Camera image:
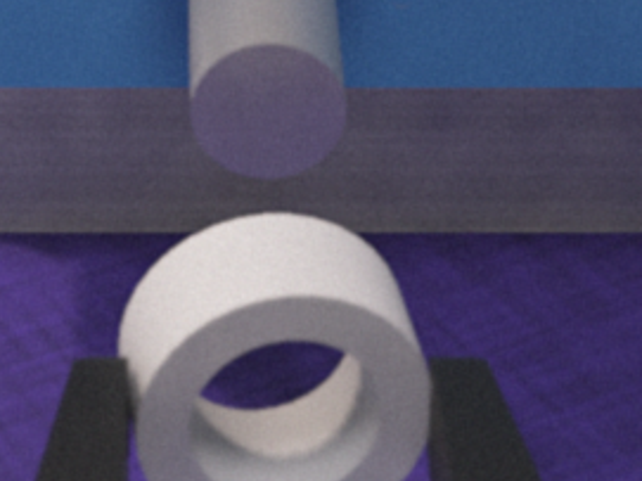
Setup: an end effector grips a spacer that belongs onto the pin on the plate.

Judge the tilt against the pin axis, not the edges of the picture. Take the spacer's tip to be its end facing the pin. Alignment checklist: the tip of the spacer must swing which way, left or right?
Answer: right
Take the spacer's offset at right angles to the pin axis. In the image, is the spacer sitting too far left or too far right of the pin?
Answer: Left
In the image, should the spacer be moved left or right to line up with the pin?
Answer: Right
